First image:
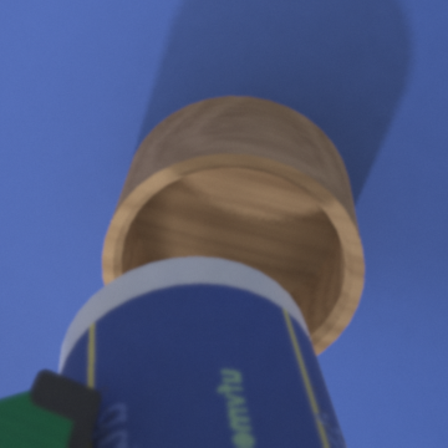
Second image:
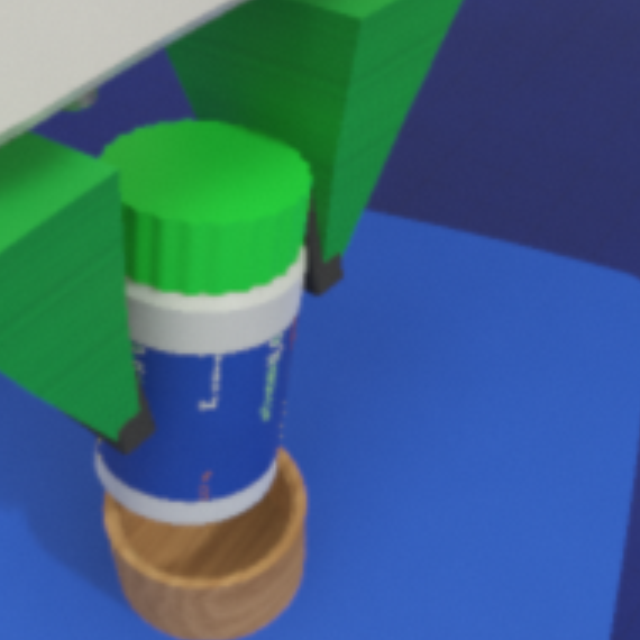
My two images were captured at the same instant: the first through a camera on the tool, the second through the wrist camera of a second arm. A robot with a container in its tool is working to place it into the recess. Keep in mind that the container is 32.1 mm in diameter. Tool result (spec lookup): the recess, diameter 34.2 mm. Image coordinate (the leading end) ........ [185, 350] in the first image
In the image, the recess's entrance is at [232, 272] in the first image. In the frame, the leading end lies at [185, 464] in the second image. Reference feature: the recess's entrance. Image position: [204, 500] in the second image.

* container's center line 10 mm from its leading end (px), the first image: [192, 408]
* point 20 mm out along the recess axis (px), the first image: [225, 360]
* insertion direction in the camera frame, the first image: [0.05, -0.34, 0.94]
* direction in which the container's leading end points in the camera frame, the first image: [-0.13, -0.39, 0.91]
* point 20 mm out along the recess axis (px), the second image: [197, 438]
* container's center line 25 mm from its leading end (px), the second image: [191, 356]
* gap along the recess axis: 18.8 mm
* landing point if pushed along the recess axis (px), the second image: [192, 521]
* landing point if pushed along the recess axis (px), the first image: [196, 270]
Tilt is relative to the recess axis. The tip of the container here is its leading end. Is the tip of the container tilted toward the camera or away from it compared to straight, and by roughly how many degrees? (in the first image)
Toward the camera, 2°
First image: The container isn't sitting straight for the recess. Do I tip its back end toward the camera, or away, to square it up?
Toward
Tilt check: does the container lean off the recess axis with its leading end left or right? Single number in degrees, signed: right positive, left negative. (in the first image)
-11
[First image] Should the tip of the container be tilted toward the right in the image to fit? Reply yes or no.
yes
